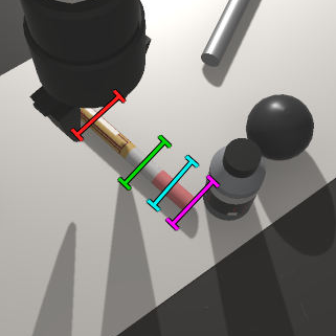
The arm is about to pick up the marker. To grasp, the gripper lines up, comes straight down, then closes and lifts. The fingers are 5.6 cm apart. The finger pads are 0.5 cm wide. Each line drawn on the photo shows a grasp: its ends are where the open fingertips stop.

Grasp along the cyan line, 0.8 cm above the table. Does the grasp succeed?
Yes
